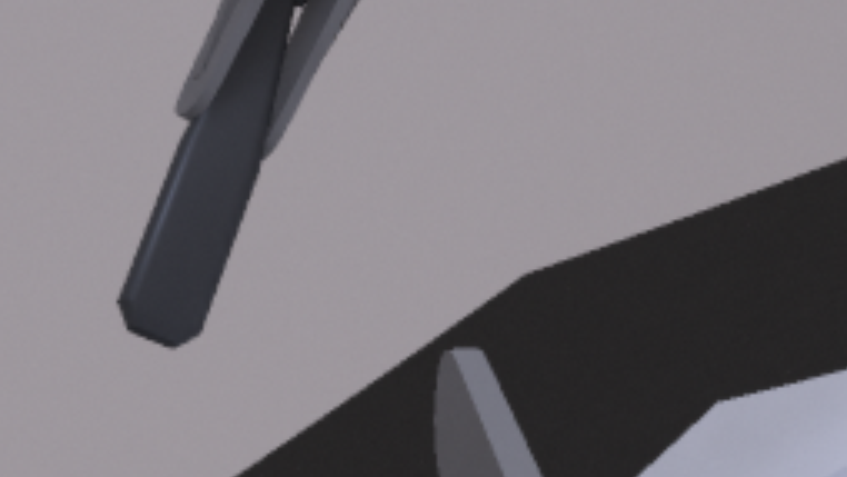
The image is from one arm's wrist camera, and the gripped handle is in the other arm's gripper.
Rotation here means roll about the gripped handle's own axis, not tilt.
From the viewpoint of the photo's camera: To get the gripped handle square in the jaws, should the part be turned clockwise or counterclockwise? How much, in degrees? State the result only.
Clockwise, 16.7°
